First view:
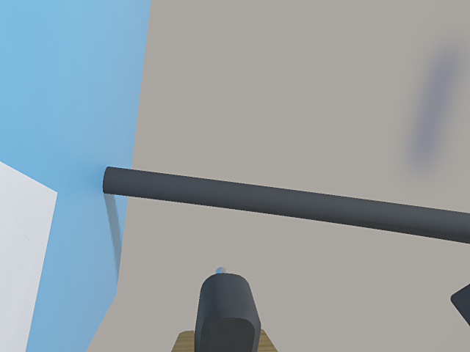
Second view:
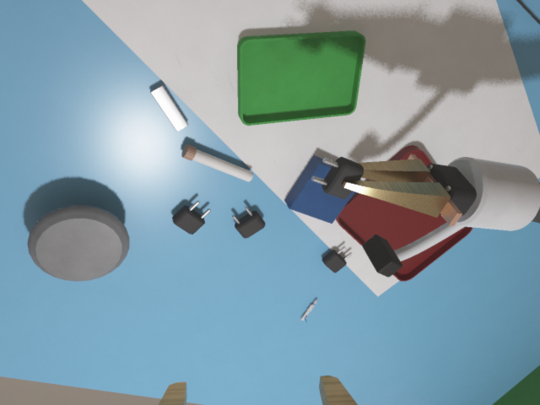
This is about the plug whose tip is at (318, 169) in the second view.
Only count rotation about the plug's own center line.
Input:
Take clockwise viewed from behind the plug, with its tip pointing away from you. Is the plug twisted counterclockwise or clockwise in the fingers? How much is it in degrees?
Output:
clockwise, 7.0 deg

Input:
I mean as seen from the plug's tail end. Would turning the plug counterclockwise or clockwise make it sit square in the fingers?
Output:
counterclockwise

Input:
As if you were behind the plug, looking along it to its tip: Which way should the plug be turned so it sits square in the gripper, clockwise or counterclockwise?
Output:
counterclockwise

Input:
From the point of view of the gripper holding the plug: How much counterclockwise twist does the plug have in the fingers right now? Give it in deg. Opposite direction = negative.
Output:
-7.0
